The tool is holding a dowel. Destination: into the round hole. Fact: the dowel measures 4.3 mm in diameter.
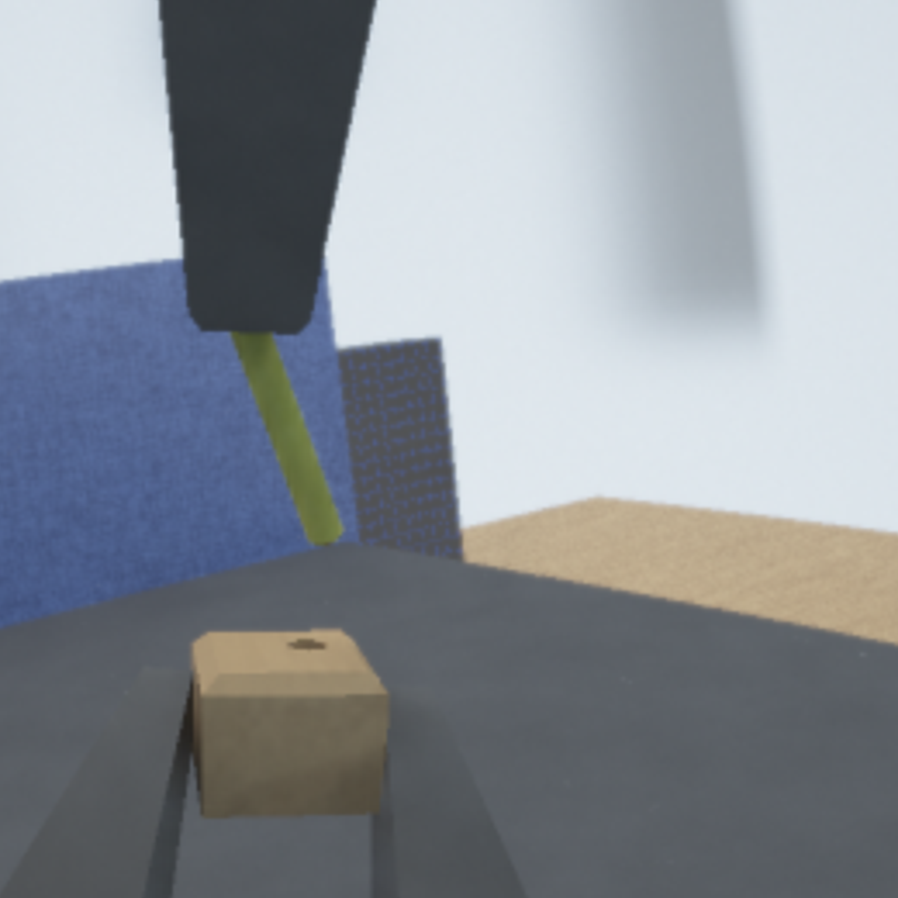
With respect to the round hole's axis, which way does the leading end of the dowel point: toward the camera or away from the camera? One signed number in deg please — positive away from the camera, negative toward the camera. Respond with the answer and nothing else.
15
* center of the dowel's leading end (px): [327, 539]
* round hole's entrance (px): [307, 644]
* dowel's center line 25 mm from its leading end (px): [253, 341]
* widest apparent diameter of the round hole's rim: 40 px
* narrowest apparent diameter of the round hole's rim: 10 px
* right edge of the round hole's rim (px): [327, 645]
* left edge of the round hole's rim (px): [288, 643]
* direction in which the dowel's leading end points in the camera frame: [0.32, 0.81, 0.49]
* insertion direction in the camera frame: [-0.04, 0.96, 0.29]
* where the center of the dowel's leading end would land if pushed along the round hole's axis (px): [323, 643]
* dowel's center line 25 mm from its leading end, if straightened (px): [335, 322]
